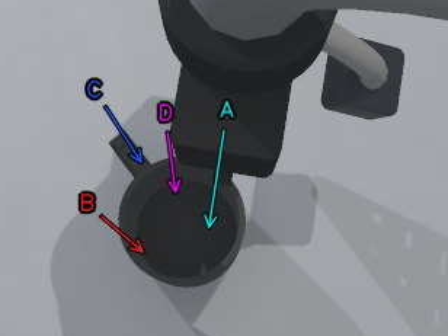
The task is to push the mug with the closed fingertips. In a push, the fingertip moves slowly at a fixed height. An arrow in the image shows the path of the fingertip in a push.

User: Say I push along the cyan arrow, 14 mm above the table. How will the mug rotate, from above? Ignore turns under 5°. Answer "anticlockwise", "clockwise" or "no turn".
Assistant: clockwise

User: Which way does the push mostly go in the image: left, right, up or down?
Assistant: down

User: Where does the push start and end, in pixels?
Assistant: From (224, 129) to (208, 227)
